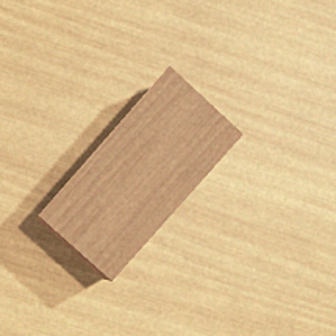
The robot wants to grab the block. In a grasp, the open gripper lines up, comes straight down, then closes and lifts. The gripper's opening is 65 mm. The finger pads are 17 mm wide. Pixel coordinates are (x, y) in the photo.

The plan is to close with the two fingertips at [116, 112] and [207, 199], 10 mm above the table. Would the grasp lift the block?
Yes
